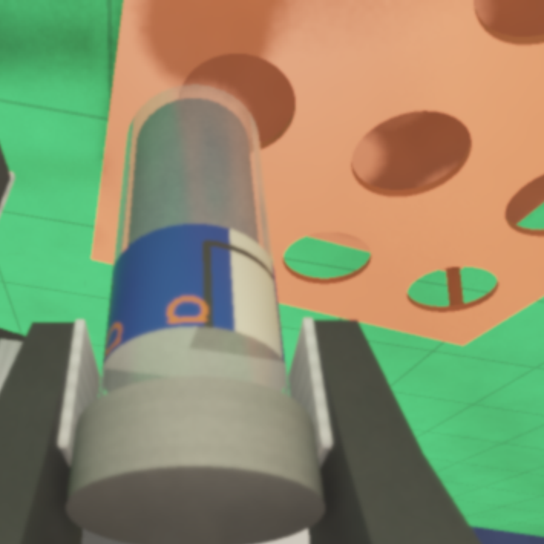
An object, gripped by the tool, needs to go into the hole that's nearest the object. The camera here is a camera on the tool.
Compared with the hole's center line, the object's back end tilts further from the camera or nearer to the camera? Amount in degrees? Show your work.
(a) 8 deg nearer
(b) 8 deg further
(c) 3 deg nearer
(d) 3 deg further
If it were straight, the object would be seen about 43° from end-on
It's seen about 35° from end-on
Its back end leans 43 - 35 = 8° nearer to the camera, so its tip points further from the camera
=> a
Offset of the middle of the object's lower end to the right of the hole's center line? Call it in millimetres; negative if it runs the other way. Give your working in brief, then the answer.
Tip at [192, 146], hole at [236, 108]
Gap along the axis ≈ 21.6 mm
Pushed straight in, it lands at [204, 71]
Its miss has a component of 36.9 px to the left
Scale that way ≈ 4.6 px/mm
Offset = 36.9 / 4.6 = 8.0 mm
=> -8.0
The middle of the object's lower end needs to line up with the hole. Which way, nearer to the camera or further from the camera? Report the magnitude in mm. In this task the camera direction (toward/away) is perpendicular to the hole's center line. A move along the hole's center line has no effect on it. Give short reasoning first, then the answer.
Tip at [192, 146], hole at [236, 108]
Gap along the axis ≈ 21.6 mm
Pushed straight in, it lands at [204, 71]
Its miss has a component of 32.5 px nearer to the camera
Scale that way ≈ 4.05 px/mm
Offset = 32.5 / 4.05 = 8.0 mm
=> Further, 8.0 mm
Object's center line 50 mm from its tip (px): [193, 360]
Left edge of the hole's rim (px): [178, 101]
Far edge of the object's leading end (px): [188, 194]
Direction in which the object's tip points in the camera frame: [0.01, -0.84, 0.55]
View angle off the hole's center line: 40 deg
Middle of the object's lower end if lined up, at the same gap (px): [228, 181]
